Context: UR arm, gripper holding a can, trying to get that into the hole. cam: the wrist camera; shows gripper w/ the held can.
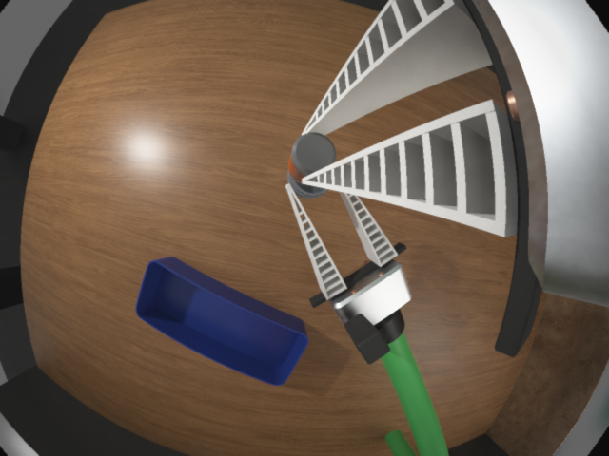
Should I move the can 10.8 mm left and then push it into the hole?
No. That move goes the wrong way. Move the can 10.8 mm right. Then guide it straight in.

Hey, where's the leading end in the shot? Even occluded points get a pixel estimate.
[304, 168]

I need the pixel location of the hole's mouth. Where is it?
[313, 173]

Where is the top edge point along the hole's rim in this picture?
[313, 154]

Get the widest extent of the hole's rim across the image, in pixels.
40

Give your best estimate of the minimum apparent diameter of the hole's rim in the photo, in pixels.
38

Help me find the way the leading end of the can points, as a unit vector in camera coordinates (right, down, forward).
[-0.09, -0.08, 0.99]

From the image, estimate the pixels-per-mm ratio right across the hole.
1.1

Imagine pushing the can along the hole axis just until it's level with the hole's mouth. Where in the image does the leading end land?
[300, 172]

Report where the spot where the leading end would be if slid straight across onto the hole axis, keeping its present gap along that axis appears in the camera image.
[318, 169]
